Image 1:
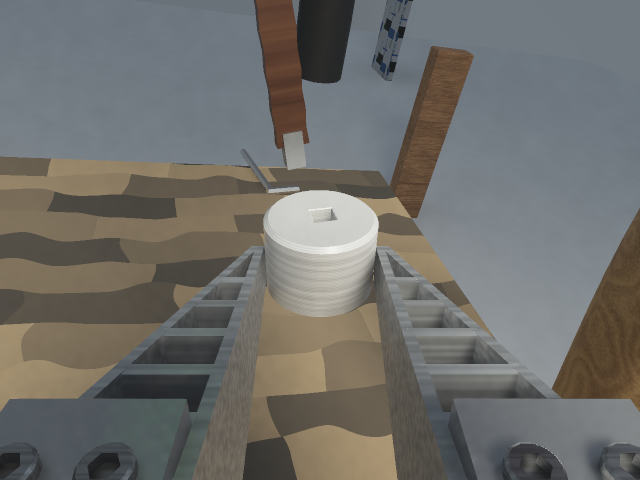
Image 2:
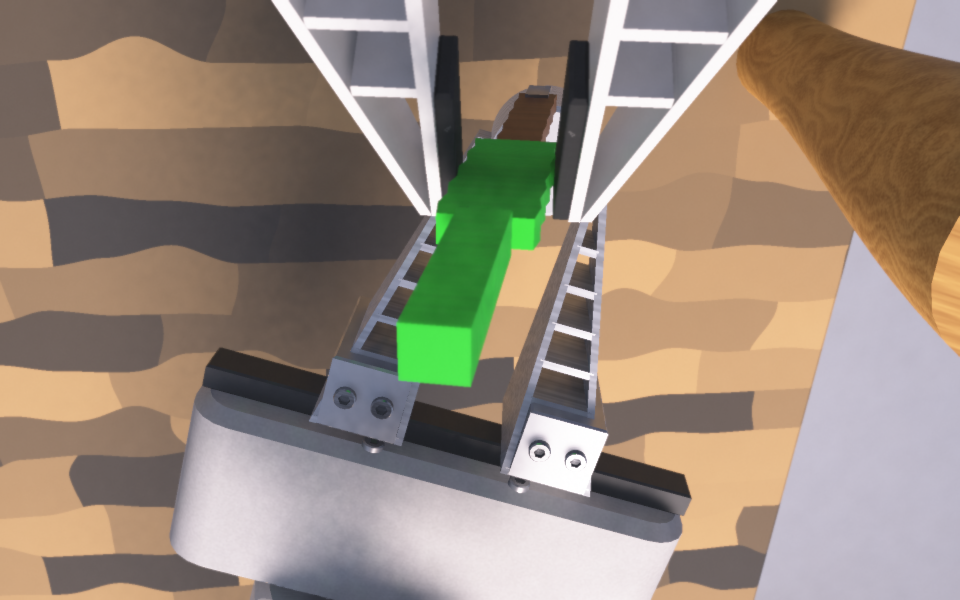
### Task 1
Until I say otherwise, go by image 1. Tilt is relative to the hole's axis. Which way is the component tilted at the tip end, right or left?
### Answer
Right
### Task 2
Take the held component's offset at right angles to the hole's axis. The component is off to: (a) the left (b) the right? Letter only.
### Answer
a
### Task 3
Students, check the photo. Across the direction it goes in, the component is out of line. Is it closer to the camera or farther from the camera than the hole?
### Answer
Farther
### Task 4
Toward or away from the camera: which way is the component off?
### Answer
Away from the camera
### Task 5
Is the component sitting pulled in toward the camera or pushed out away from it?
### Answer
Pushed out away from the camera, 12.7 mm.
